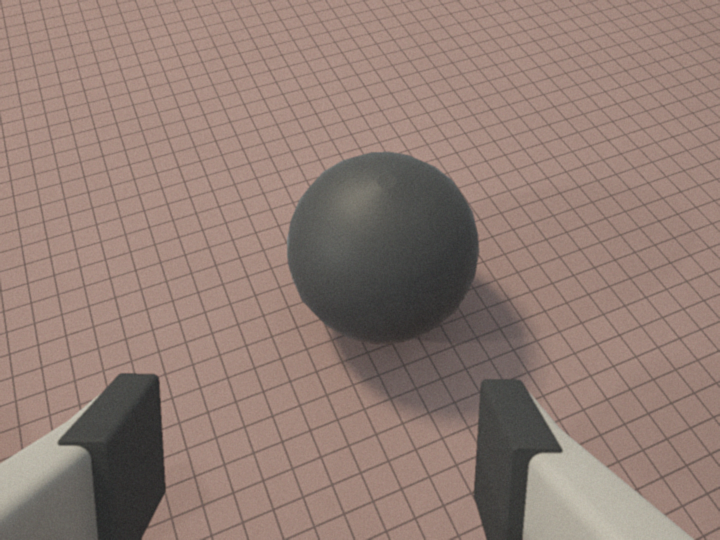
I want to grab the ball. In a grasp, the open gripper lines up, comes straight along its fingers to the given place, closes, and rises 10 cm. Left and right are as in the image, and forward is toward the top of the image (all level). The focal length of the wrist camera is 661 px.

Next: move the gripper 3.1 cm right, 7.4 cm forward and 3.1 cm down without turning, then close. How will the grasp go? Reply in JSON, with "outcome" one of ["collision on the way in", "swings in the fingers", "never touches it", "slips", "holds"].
{"outcome": "collision on the way in"}
